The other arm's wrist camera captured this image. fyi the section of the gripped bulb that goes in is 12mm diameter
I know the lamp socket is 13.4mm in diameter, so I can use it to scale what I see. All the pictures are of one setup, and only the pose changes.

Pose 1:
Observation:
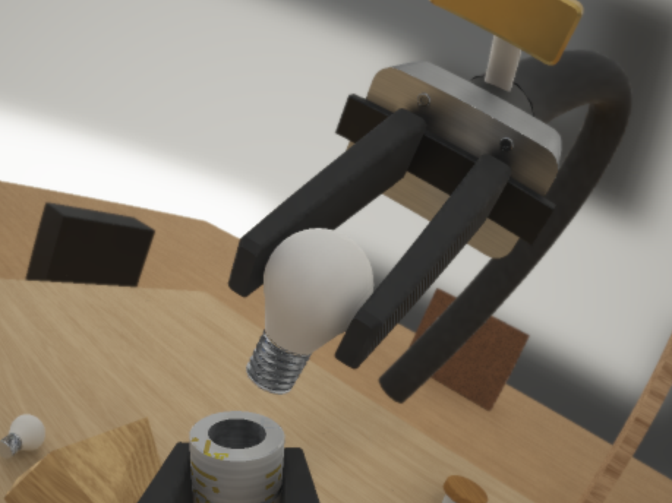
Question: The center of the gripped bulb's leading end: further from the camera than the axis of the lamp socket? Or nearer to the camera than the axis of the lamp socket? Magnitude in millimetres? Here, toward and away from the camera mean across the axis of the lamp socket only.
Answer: Further, 4 mm
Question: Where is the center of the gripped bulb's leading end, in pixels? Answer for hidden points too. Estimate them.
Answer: [268, 378]
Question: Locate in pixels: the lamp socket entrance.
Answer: [237, 433]
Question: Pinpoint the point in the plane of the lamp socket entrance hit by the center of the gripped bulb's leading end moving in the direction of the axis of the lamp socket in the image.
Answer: [266, 424]
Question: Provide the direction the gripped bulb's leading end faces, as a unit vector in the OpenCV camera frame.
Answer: [-0.40, 0.82, 0.41]

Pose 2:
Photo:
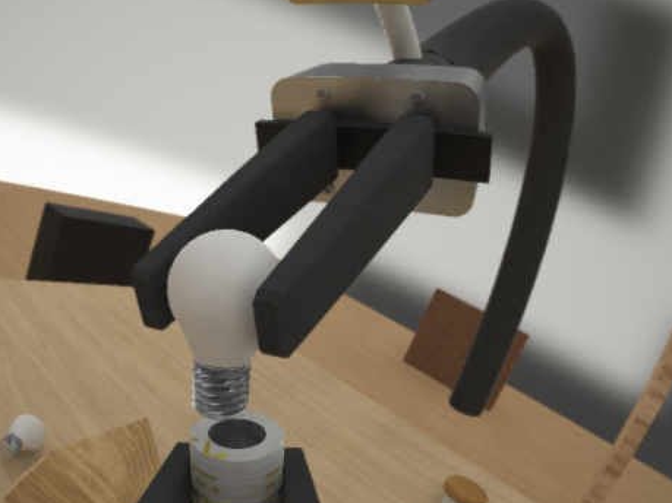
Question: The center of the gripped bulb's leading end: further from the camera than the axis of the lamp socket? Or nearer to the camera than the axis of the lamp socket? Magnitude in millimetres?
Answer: Nearer, 6 mm
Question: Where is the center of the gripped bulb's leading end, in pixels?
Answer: [219, 407]
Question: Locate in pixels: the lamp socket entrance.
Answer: [237, 433]
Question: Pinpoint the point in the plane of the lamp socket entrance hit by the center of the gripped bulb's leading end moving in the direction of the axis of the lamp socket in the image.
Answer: [220, 447]
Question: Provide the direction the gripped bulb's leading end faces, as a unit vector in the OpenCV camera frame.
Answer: [-0.09, 0.96, 0.28]

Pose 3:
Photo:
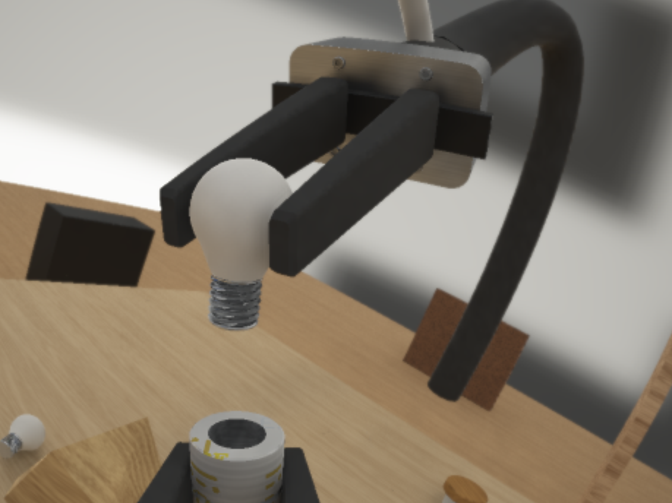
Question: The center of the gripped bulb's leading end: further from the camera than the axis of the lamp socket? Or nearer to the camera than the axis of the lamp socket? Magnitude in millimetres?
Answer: Further, 11 mm
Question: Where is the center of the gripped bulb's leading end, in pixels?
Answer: [233, 321]
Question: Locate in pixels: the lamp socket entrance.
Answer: [237, 433]
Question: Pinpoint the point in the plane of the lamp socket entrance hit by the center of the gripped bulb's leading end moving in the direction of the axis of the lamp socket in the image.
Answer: [232, 410]
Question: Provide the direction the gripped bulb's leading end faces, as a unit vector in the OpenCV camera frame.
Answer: [-0.11, 0.92, 0.37]

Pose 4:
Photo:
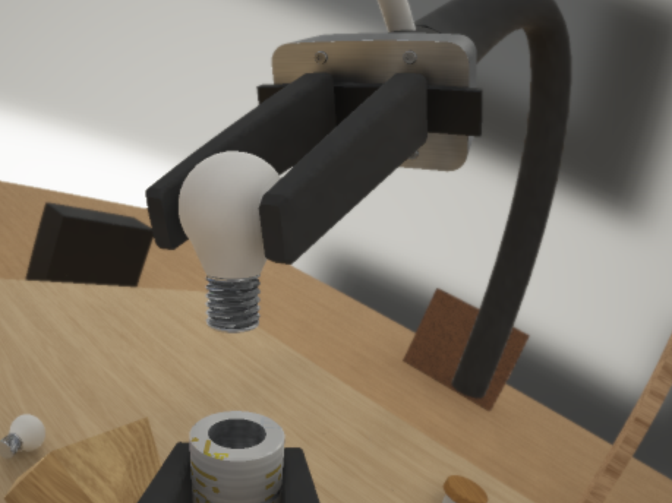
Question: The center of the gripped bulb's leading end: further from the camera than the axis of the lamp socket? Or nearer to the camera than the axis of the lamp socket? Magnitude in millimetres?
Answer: Further, 5 mm
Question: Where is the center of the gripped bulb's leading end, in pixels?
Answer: [233, 324]
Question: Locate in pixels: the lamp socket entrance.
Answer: [237, 433]
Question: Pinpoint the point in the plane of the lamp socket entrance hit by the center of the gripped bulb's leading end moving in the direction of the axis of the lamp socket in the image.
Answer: [232, 422]
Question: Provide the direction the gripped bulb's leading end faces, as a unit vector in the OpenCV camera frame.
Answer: [-0.02, 0.96, 0.29]
